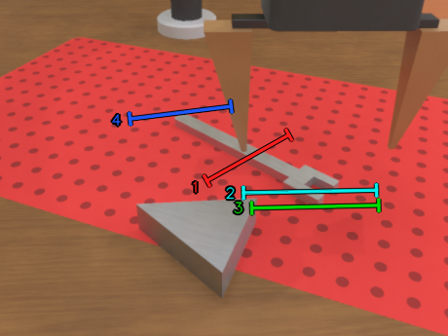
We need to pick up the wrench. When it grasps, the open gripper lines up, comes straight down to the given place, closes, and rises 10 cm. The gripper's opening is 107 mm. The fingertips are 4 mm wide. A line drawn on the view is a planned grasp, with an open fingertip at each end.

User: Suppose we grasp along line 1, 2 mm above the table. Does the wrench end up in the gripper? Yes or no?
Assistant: Yes
